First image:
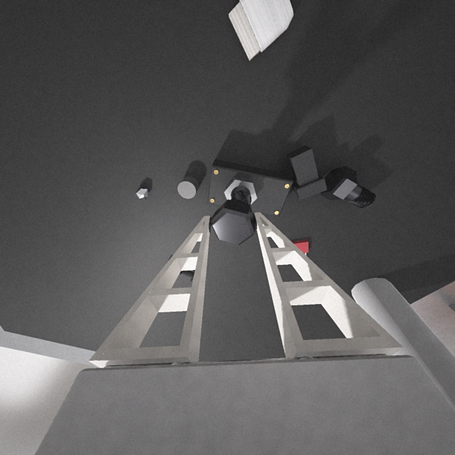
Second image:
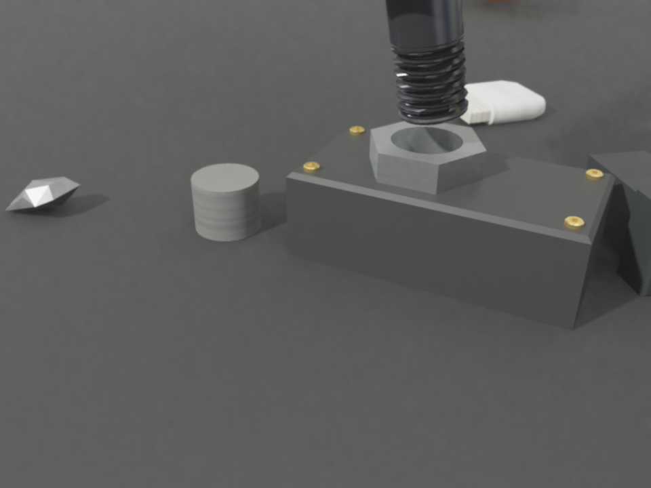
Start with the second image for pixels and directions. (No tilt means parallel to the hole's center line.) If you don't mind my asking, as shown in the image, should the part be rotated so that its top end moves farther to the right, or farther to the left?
Its top end should move 9° farther to the right.
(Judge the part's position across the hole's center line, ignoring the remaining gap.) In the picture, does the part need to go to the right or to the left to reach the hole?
It needs to go to the left.
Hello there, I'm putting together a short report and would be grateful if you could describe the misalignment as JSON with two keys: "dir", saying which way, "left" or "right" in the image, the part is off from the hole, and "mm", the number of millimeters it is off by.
{"dir": "right", "mm": 1}
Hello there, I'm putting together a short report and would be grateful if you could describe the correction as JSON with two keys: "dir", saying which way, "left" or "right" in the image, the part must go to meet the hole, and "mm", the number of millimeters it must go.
{"dir": "left", "mm": 1}
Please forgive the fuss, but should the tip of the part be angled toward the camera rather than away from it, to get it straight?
Yes
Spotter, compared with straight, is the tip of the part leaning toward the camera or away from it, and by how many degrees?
Away from the camera, 2°
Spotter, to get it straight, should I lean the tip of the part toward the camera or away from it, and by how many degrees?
Toward the camera, 2°
